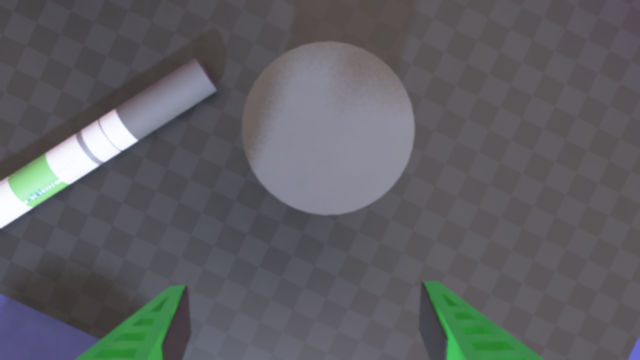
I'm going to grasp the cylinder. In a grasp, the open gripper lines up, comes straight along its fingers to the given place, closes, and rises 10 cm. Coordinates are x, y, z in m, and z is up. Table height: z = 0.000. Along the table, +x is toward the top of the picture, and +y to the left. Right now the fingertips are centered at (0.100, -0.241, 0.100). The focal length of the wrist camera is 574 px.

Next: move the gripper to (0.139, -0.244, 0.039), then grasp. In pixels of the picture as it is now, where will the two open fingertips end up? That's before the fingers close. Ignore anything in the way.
(228, 163) and (395, 161)

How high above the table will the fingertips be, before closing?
0.039 m

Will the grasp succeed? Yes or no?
Yes

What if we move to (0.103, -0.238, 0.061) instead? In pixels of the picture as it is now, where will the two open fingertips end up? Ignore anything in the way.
(203, 271) and (388, 268)

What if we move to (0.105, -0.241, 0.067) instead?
(209, 268) and (399, 265)

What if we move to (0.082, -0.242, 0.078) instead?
(207, 347) and (408, 343)

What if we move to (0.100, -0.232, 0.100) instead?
(156, 309) and (387, 305)
